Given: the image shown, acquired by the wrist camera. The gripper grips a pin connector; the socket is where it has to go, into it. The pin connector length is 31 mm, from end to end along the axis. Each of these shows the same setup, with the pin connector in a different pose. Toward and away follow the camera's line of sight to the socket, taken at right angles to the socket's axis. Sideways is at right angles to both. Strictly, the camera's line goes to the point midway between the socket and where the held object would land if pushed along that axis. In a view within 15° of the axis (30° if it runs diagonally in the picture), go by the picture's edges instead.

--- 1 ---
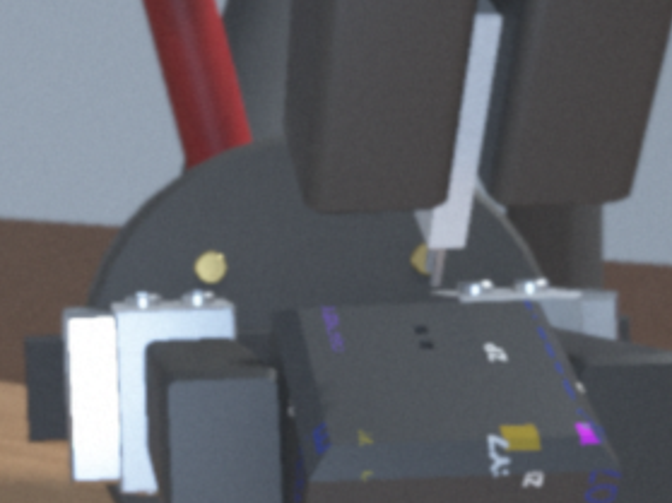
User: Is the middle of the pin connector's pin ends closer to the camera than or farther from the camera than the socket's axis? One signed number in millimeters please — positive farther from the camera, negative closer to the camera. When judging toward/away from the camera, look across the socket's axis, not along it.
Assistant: 0.0

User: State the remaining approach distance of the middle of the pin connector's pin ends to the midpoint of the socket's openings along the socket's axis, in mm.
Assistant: 8.2 mm

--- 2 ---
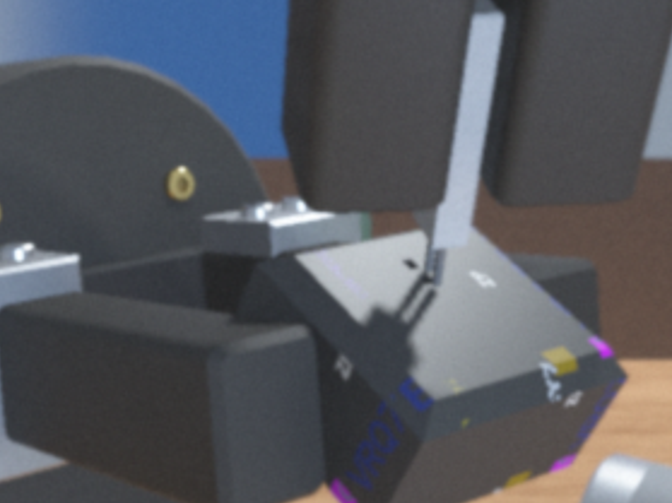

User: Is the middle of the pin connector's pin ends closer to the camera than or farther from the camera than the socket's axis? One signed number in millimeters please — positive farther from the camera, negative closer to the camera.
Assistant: -0.3

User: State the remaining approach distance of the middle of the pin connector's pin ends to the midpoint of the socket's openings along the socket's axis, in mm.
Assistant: 0.3 mm

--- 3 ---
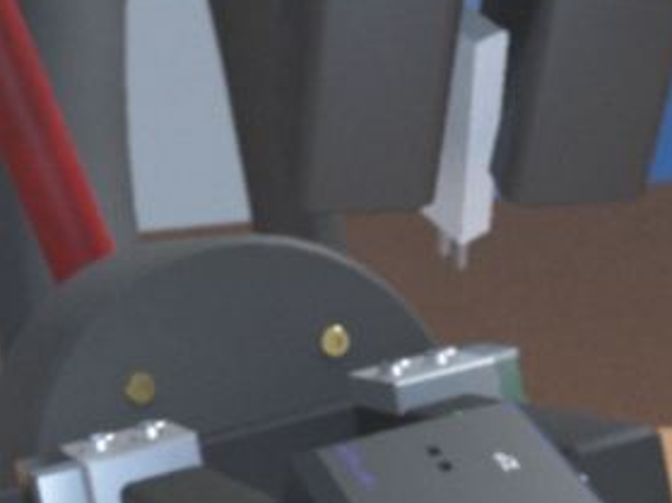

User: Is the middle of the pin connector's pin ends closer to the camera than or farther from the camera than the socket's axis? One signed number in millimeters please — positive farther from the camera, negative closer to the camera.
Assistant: 2.8

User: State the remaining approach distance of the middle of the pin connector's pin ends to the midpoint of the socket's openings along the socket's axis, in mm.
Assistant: 26.2 mm

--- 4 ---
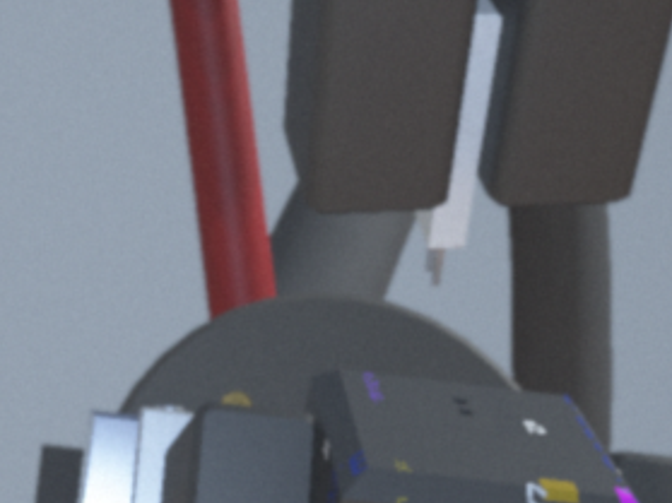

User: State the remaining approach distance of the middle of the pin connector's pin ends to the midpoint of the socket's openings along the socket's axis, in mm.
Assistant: 14.5 mm

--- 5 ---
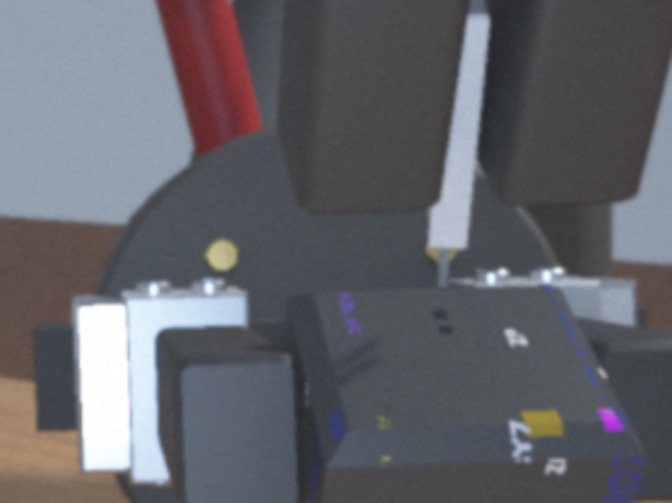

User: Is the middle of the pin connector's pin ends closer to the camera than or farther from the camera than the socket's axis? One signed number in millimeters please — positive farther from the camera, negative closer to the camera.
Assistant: 1.0

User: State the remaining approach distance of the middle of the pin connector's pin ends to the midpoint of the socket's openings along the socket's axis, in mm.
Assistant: 5.1 mm

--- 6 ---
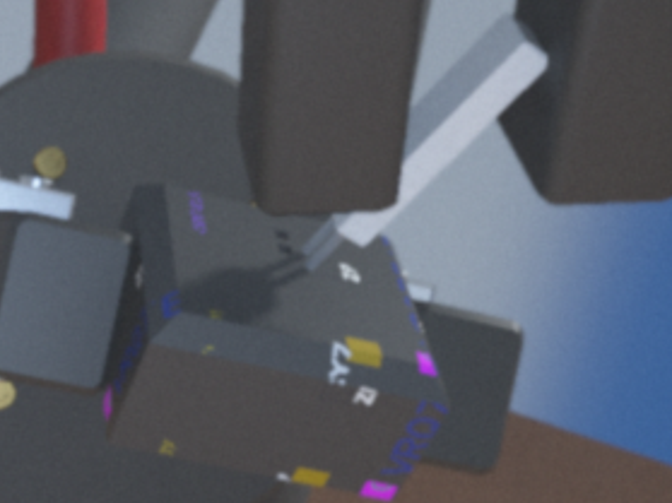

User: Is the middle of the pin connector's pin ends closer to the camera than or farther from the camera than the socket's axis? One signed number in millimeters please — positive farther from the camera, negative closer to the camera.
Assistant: -1.8

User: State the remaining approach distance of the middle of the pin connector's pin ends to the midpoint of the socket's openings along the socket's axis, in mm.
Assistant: 0.3 mm

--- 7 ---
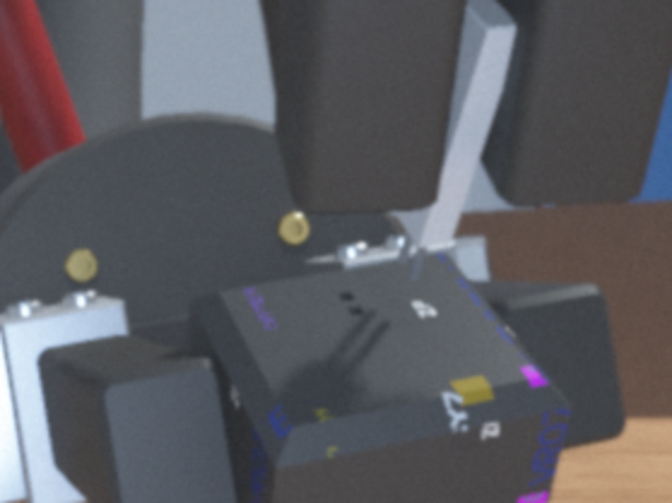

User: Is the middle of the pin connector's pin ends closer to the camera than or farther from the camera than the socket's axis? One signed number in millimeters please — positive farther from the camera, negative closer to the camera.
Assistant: 3.1

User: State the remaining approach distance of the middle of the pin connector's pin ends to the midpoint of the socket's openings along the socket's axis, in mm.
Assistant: 3.0 mm

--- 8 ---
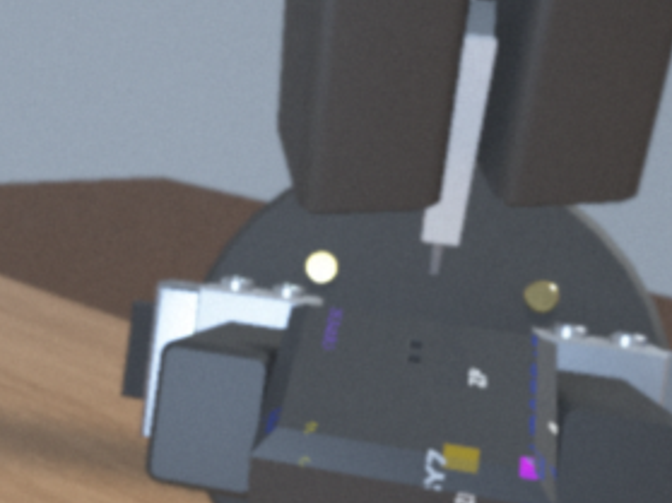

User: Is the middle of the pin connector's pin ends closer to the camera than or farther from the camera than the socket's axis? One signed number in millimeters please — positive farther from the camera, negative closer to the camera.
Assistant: -0.7

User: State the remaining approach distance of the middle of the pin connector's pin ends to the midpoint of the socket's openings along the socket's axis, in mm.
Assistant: 12.9 mm
